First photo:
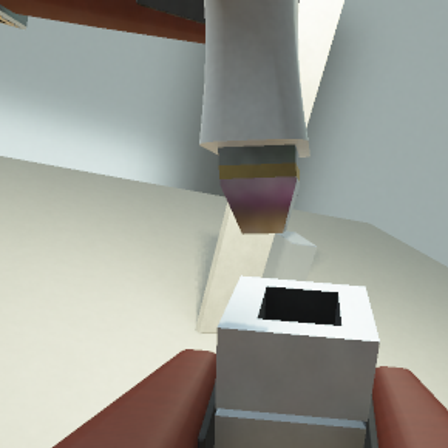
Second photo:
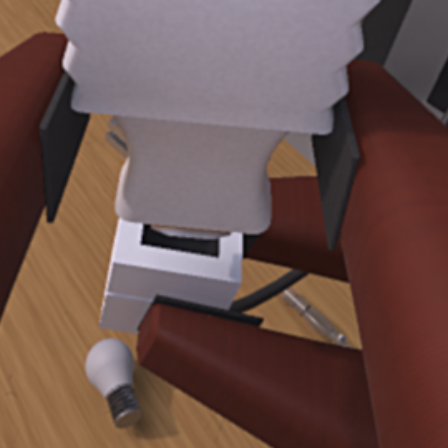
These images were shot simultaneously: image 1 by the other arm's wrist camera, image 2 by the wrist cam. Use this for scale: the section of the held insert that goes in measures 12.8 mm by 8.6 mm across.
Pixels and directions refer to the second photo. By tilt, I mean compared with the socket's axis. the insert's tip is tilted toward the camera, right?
no
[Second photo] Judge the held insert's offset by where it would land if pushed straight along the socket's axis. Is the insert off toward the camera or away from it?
toward
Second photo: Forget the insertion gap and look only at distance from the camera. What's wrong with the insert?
Too close to the camera.
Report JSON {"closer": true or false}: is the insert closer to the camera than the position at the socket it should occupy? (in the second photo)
{"closer": true}
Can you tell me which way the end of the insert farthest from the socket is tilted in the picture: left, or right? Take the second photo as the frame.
Left
